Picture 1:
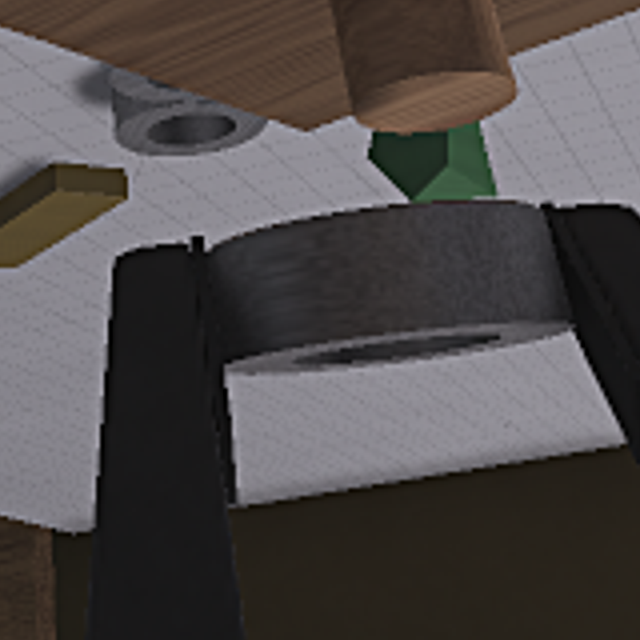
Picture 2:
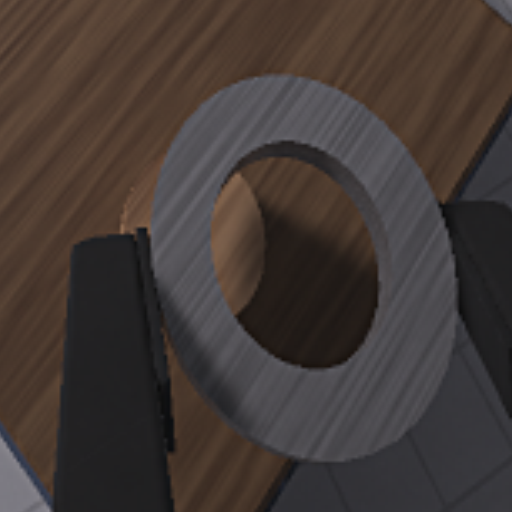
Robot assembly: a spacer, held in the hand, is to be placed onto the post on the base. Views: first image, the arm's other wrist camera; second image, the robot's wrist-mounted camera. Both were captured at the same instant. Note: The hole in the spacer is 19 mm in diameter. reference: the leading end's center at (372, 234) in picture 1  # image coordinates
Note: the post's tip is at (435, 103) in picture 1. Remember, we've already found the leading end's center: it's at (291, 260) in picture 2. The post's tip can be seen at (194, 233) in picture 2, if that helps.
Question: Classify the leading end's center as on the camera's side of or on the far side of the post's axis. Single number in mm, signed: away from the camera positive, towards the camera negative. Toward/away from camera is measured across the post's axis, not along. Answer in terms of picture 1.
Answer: -5.0
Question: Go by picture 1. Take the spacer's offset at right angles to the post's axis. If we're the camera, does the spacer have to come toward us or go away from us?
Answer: away from us
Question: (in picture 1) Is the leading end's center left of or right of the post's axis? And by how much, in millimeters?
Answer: left, 8.8 mm
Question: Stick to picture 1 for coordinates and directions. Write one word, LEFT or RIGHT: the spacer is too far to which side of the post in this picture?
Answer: LEFT
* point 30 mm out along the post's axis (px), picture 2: (217, 222)
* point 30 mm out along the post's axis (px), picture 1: (538, 516)
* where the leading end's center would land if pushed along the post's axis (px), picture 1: (345, 100)
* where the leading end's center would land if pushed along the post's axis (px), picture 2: (278, 261)
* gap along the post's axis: 10.9 mm
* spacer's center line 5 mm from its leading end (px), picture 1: (386, 303)
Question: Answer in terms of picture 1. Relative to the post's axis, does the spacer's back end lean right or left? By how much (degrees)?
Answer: left, 1°
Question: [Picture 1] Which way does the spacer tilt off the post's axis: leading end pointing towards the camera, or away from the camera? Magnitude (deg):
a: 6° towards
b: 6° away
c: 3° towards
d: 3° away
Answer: a
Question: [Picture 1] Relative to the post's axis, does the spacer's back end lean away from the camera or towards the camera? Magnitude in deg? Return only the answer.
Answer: away, 6°
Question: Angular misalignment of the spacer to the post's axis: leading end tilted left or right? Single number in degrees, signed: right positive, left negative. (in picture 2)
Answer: 1
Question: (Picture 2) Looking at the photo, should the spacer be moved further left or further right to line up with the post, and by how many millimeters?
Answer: Further left, 9.8 mm
